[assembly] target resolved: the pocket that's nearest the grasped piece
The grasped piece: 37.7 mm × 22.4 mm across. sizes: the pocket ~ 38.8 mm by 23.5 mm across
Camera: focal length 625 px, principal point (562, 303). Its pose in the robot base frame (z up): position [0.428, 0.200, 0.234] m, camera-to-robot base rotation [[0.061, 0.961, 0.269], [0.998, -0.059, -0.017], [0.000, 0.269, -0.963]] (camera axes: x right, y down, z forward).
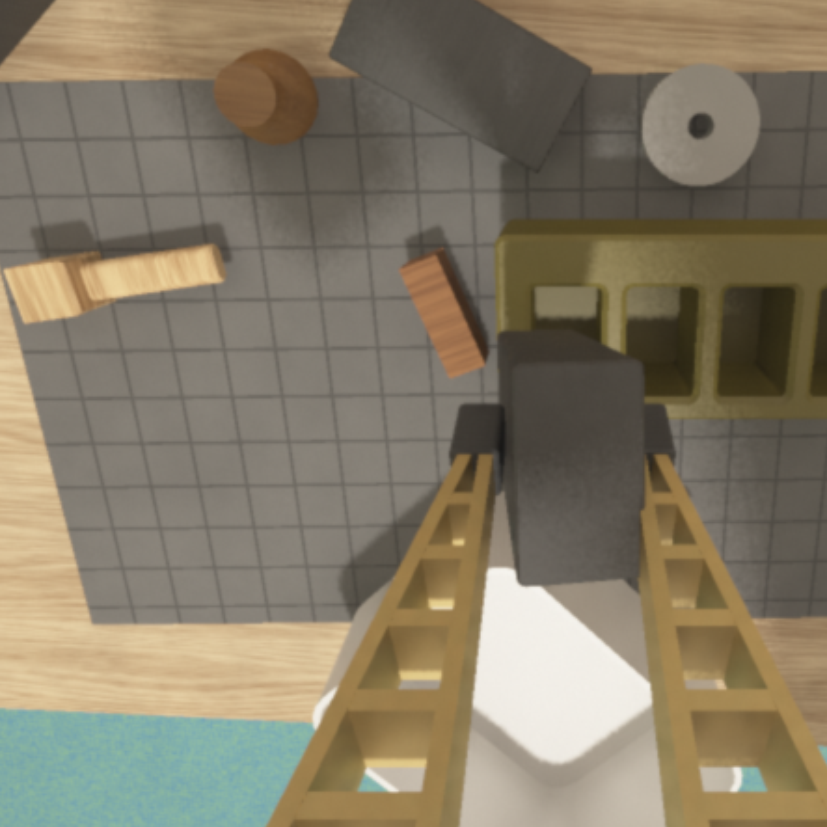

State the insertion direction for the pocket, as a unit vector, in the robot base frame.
[0.00, 0.00, -1.00]

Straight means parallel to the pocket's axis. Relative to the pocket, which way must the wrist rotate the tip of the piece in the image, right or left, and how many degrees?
Right, 7.3 degrees

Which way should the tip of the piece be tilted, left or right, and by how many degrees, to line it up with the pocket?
Right, 7.3 degrees

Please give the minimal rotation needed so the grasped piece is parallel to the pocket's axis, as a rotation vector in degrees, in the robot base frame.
[9, 13, 0]

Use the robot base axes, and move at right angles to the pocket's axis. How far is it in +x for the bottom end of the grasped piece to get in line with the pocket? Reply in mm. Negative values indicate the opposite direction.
-4.3

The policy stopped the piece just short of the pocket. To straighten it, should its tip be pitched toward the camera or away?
Its tip should be pitched toward the camera.

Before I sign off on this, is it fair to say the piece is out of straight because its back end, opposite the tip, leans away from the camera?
No

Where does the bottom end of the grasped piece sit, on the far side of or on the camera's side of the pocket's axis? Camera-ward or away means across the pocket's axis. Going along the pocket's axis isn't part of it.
Far side

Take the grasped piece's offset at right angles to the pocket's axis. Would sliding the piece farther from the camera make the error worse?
Yes

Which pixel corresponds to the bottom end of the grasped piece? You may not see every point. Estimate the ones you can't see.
(537, 395)

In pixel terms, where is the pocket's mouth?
(566, 345)

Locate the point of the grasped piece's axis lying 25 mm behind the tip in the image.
(547, 412)

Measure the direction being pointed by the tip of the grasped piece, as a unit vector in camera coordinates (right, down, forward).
[-0.14, -0.03, 0.99]

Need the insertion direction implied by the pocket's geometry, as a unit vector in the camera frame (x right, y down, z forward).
[0.00, -0.27, 0.96]

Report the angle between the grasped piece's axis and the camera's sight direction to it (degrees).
11.4

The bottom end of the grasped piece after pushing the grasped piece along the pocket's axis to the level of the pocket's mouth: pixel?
(540, 359)

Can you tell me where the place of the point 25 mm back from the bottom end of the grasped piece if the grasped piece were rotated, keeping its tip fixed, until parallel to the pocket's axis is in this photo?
(533, 436)
